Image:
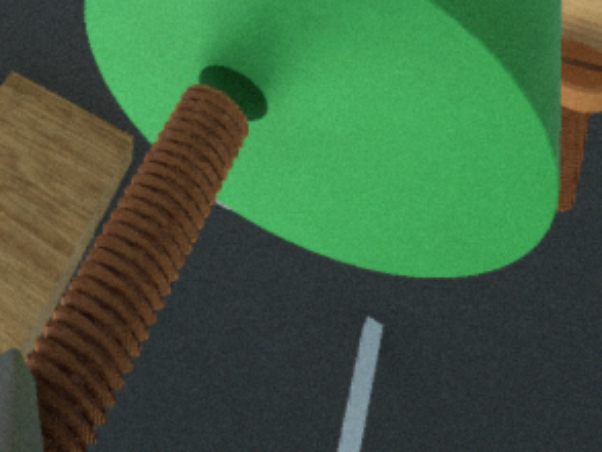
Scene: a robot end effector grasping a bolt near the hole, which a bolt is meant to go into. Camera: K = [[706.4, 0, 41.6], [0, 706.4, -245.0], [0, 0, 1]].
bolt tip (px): (216, 110)
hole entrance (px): (232, 93)
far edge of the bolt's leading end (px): (210, 126)
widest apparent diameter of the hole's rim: 79 px
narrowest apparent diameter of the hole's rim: 42 px
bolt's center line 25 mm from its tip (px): (164, 206)
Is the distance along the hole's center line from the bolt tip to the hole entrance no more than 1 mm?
no
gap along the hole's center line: 6.5 mm
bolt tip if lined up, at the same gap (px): (222, 115)
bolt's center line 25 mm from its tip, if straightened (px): (172, 210)
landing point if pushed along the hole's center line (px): (226, 87)
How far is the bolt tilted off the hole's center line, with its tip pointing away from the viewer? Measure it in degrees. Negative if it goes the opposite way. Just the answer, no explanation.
-1
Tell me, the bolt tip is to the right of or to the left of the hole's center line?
left
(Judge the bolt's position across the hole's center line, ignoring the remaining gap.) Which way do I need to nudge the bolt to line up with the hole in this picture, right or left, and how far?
Right, 1.5 mm
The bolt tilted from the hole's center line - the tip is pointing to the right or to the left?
right
